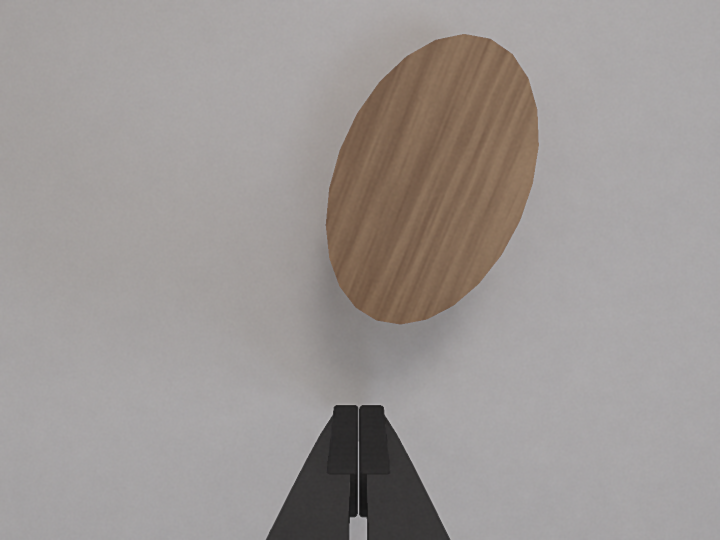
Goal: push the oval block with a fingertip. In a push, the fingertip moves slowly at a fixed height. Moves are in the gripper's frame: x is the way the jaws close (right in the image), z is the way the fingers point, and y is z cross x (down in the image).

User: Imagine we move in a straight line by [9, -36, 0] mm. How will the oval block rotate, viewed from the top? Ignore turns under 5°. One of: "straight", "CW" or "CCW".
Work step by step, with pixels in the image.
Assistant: The push goes from [358, 423] to [397, 277].
In the image, it goes mostly up.
The center of mass is at [423, 183].
The push's line passes through the center of mass.
Pushing up, through the center of mass, slides it with almost no turn.
Answer: straight

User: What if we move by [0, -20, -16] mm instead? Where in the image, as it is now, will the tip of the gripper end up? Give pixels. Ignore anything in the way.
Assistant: [359, 366]

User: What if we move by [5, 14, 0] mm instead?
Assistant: [377, 477]

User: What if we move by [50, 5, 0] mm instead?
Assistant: [566, 442]

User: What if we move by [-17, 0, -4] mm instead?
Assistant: [283, 431]
